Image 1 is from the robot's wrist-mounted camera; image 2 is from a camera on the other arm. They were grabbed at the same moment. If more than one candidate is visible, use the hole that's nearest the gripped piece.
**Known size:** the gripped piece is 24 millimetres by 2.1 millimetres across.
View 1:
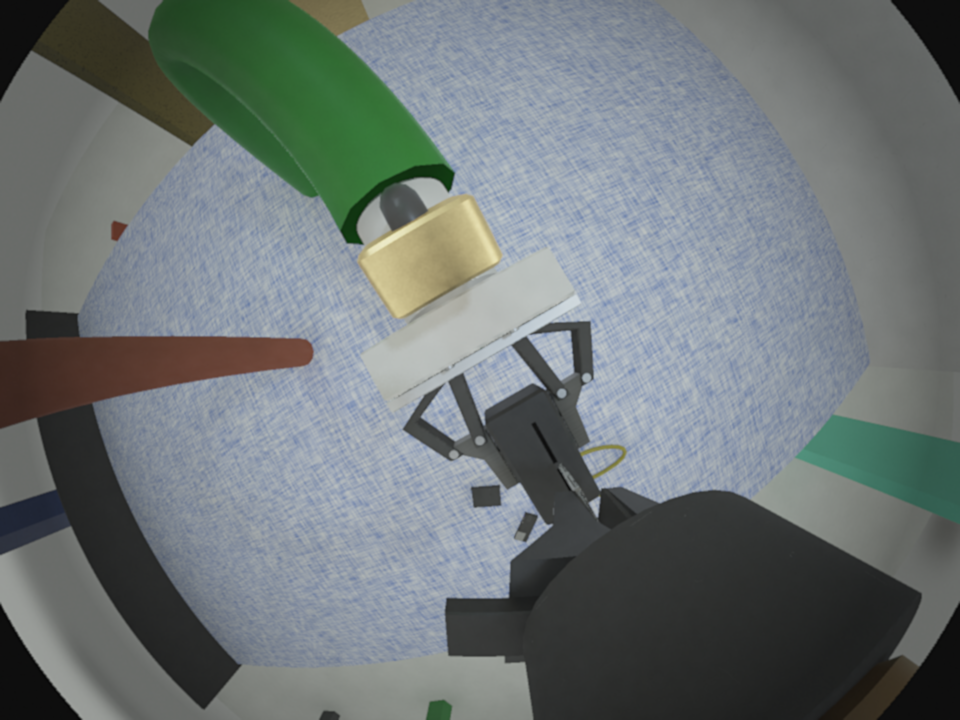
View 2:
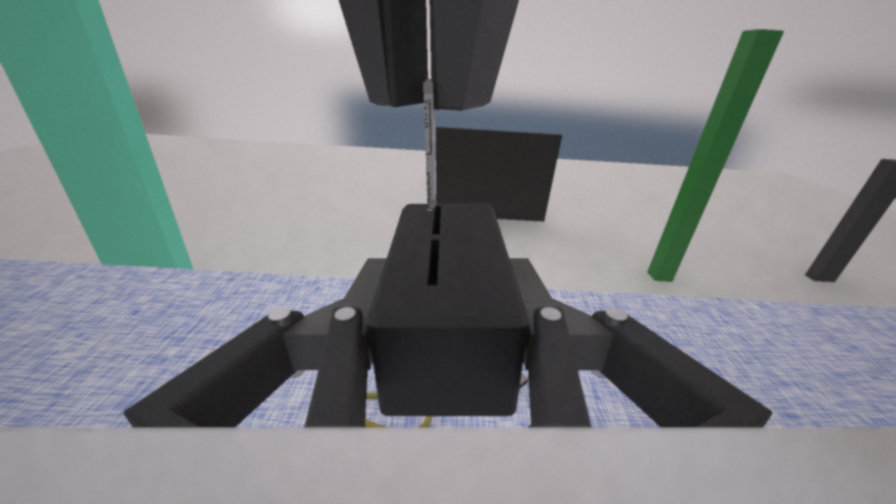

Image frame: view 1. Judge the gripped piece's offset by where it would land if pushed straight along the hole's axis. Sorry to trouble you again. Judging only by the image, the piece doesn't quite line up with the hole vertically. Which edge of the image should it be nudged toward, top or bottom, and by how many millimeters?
Bottom, 5.5 mm

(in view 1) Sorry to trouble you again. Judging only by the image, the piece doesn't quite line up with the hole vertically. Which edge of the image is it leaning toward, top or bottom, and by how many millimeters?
Top, 5.5 mm

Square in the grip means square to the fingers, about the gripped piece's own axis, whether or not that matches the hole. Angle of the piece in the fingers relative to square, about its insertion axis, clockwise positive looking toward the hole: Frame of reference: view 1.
-30.9°

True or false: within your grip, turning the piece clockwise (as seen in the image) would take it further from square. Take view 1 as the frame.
False

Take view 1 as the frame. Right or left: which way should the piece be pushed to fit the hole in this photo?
It should be pushed to the right.

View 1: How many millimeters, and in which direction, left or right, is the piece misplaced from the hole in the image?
1.9 mm, left

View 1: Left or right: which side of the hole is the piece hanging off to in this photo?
left
